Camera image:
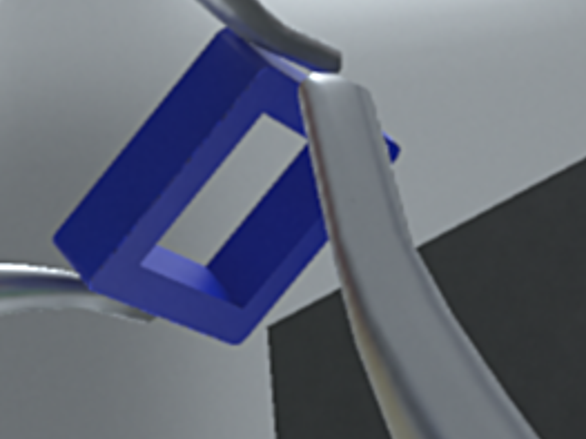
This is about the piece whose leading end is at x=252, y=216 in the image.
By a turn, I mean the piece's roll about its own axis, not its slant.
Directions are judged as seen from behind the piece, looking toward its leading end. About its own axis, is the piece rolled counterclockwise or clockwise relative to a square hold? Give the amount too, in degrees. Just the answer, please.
counterclockwise, 5°
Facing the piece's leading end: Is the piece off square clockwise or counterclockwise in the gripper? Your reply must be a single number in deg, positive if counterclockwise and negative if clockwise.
-5
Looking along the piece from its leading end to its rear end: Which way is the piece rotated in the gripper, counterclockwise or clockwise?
clockwise
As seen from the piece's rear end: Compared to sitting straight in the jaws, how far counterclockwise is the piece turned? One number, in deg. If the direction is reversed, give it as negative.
5
